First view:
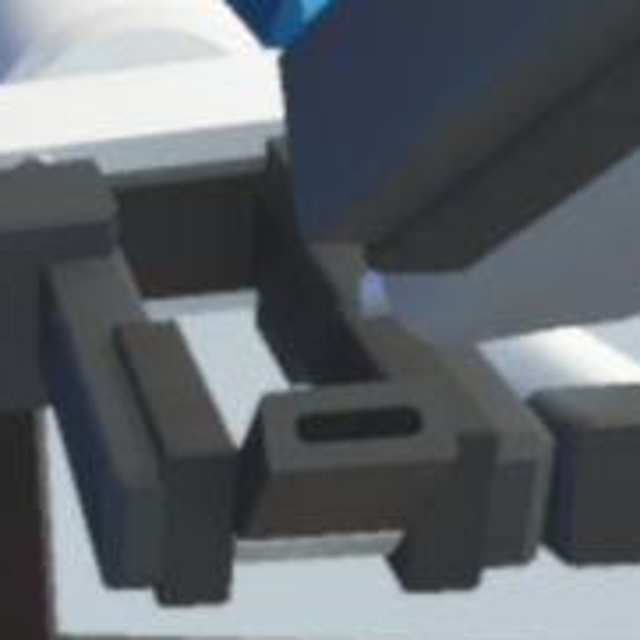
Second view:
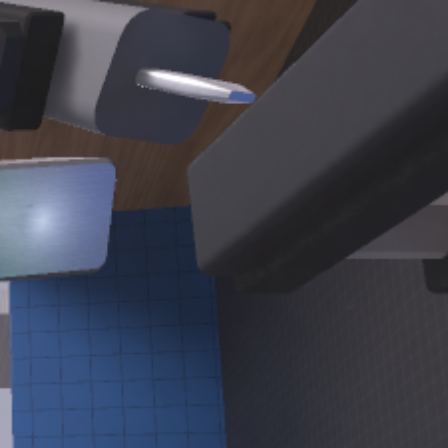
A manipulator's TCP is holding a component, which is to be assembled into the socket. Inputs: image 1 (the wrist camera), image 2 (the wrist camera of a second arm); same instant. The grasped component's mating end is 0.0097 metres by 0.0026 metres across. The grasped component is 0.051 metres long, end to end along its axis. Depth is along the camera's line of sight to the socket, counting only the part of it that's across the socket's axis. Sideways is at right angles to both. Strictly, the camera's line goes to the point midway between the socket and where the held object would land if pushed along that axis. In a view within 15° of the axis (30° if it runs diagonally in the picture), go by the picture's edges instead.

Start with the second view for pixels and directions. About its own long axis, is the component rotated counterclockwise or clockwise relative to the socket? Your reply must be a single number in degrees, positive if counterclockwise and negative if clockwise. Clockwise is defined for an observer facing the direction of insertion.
10
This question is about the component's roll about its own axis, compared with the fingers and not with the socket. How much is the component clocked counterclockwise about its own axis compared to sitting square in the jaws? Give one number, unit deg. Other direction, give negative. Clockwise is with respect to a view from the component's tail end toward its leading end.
8
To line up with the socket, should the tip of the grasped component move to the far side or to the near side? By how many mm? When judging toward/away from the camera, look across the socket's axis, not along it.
0 mm
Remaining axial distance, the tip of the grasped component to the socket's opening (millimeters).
17 mm
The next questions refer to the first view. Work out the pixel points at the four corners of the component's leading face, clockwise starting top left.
(356, 304), (412, 295), (416, 310), (360, 318)
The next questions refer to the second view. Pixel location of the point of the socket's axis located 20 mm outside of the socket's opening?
(217, 108)
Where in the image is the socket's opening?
(289, 155)
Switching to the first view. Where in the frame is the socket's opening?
(357, 424)
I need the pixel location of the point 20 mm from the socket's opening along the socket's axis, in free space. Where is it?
(416, 314)
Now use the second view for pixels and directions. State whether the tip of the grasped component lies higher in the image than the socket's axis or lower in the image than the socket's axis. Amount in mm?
3 mm higher
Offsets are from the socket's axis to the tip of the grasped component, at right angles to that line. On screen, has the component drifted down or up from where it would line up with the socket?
Up
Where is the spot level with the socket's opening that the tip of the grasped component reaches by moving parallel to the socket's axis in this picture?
(306, 136)
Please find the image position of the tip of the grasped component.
(242, 96)
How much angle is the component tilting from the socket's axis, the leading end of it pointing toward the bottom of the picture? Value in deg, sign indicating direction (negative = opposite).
-12
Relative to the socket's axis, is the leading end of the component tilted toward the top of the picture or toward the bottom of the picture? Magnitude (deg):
12° up
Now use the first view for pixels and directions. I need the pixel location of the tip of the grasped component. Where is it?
(386, 307)
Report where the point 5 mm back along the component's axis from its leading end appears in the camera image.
(422, 281)
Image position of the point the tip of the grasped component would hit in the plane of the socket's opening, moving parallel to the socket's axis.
(339, 401)
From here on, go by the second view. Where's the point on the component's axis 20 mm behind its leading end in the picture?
(142, 75)
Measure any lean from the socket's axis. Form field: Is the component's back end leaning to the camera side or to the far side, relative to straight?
The back end leans 12° to the camera side.
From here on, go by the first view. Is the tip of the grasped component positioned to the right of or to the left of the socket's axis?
left
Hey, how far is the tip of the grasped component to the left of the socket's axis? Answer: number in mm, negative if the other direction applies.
2
